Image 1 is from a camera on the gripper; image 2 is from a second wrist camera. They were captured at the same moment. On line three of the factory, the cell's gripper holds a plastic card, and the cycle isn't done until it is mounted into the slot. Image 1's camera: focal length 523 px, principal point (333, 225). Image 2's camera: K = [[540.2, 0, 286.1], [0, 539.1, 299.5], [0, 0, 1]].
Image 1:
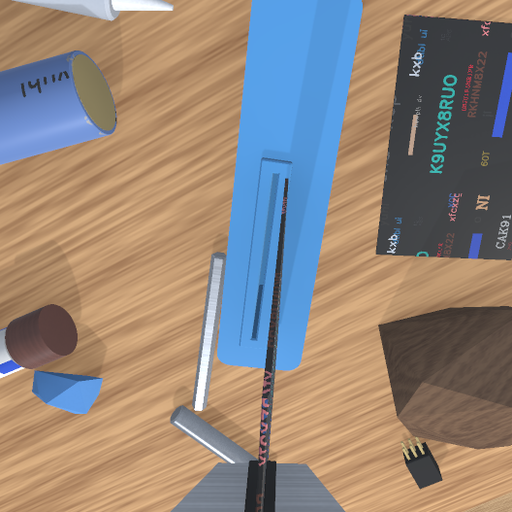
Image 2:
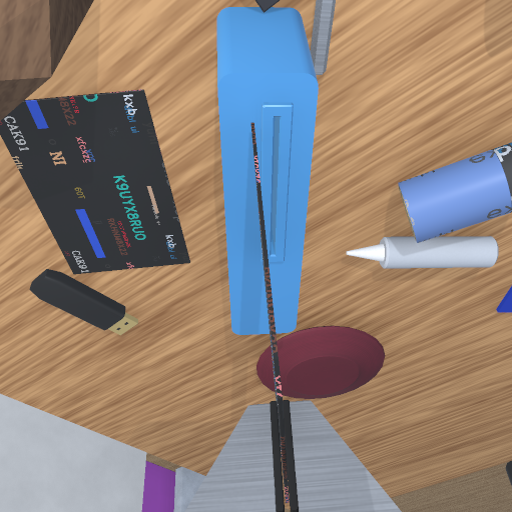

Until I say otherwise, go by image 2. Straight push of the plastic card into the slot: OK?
Not yet. Twist the plastic card 4 deg clockwise, as seen from its back end. Shift the plastic card 5 mm right. Then push it straight in.
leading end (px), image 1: (281, 266)
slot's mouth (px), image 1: (263, 262)
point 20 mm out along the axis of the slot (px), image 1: (258, 297)
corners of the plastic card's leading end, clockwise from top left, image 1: (285, 182), (288, 182), (277, 339), (274, 339)
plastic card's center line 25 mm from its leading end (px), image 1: (277, 312)
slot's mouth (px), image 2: (274, 195)
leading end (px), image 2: (258, 198)
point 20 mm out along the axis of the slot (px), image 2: (280, 238)
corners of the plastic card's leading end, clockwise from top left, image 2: (251, 126), (254, 126), (264, 255), (262, 255)
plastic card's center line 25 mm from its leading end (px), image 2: (264, 255)
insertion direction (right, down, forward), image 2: [-0.09, -0.77, 0.64]
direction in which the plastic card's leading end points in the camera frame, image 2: [-0.10, -0.77, 0.63]
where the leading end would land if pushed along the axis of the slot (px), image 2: (258, 195)
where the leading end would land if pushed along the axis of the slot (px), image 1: (281, 264)
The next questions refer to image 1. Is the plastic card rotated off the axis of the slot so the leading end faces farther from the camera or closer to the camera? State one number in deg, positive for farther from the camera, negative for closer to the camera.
0
